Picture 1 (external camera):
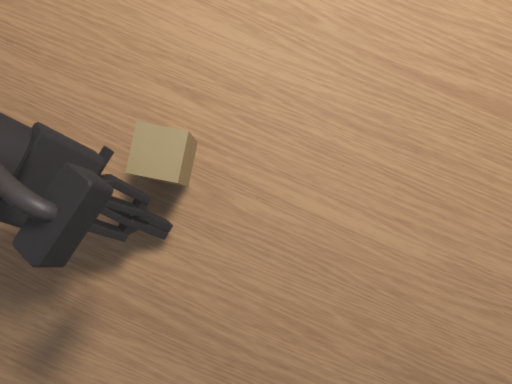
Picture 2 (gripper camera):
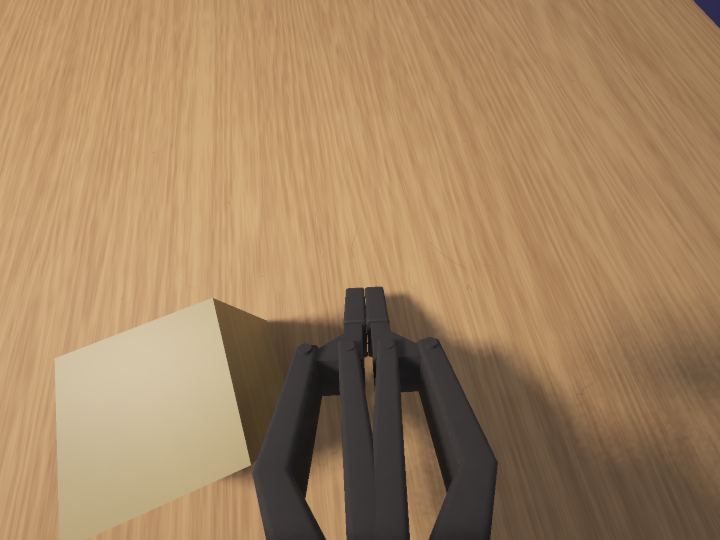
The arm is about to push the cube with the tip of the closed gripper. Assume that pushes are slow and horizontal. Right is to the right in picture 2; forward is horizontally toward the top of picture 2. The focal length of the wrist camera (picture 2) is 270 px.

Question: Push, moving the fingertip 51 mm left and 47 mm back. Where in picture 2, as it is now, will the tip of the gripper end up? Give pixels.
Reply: [253, 406]

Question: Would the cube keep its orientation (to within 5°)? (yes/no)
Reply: no
